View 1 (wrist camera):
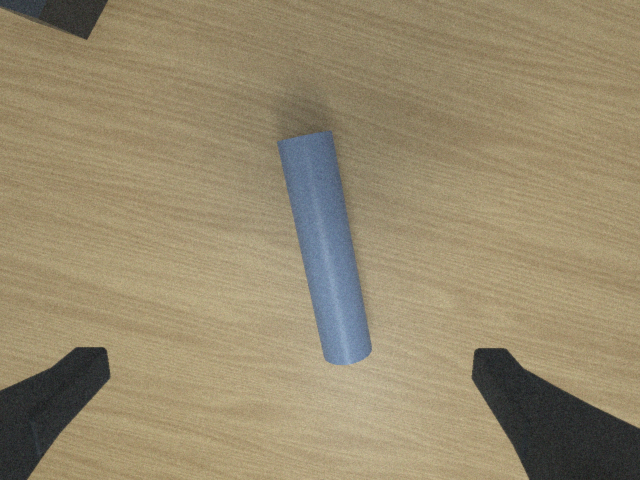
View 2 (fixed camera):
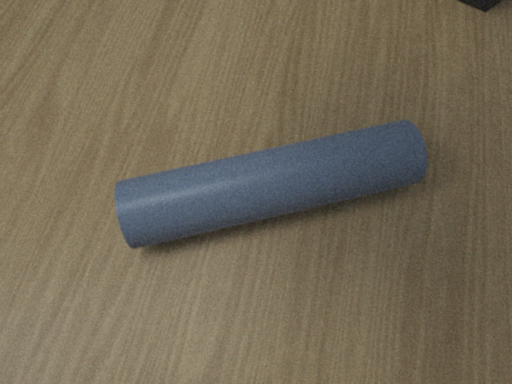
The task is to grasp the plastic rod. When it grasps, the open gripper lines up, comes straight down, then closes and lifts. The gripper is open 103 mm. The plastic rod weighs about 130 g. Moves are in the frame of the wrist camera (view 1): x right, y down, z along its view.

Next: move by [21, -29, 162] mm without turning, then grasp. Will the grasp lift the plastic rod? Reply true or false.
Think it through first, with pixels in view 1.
Open fingertips: [263, 248] and [411, 248]
Their height above the table: 9 mm
Way in: clear.
The fingers overlap it by 26 mm from their tips.
Width at the pads: 37 mm
Once gripped, the pads press on it about 10° from head-on.
Weight: about 130 g
Center of mass: [327, 250], 1 mm horizontally from the middle of where it's gripped
The pads can hold that.
Answer: true

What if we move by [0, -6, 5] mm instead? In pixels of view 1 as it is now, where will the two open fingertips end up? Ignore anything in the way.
[118, 336] and [466, 337]
